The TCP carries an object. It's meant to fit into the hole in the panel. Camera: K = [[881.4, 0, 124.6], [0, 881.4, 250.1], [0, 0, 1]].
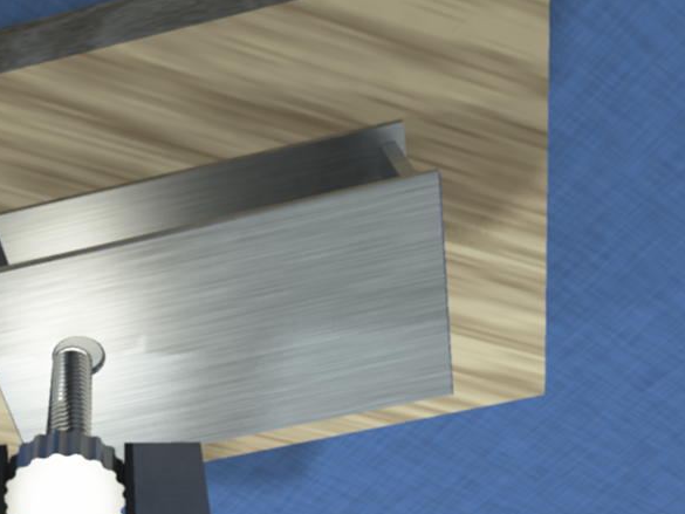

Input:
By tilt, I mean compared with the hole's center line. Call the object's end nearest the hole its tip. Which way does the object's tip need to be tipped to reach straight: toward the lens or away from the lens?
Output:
Toward the lens, by 2°.

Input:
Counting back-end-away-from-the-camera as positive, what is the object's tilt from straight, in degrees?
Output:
-2 degrees

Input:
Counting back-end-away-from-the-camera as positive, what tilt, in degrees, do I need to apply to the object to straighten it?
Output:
2 degrees

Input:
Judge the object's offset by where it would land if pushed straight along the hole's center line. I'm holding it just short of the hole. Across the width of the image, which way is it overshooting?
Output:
To the left.
